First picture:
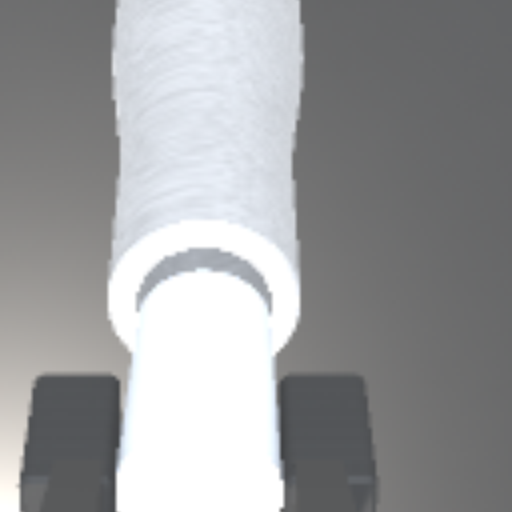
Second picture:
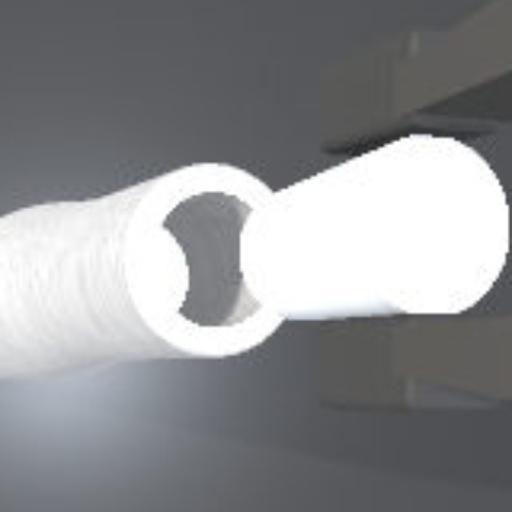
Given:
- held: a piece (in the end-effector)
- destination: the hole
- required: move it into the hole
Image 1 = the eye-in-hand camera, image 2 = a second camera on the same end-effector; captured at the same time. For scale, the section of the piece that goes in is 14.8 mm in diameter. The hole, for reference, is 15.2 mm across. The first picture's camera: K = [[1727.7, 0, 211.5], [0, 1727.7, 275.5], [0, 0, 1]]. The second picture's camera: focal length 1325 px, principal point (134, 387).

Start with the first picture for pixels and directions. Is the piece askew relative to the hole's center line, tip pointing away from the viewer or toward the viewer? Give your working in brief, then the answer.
If it were straight, the piece would be seen about 36° from end-on
It's seen about 38° from end-on
Its rear end leans 38 - 36 = 2° away from the viewer, so its tip points toward the viewer
=> toward
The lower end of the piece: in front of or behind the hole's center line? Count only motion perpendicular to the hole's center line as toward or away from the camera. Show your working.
The first picture: tip at (204, 324), hole at (204, 304)
The second picture: tip at (300, 254), hole at (216, 260)
Let g be the gap along the axis, d the offset away from the first picture's camera, and s the offset to the right in the first picture
s ≈ 0.0 mm
In the first picture it looks 2.1 mm out along the axis: 0.57 g + 0.82 d = 2.1
In the second picture it looks 8.7 mm out along the axis: 0.42 g - 0.88 d - 0.2 s = 8.7
Solving: g = 10.6 mm, d = -4.8 mm
=> in front
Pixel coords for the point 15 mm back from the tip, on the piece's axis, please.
(201, 418)
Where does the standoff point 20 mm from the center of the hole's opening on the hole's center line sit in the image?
(202, 417)
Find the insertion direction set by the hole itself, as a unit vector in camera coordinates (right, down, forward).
[0.00, -0.56, 0.83]
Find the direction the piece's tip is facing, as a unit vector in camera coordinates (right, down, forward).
[0.02, -0.59, 0.81]
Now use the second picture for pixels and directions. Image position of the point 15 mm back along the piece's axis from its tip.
(370, 238)
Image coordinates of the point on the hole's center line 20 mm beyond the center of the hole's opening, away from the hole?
(302, 243)
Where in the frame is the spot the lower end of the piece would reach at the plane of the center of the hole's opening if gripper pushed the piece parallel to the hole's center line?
(255, 262)
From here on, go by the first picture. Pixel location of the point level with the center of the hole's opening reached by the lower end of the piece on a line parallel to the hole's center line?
(205, 268)
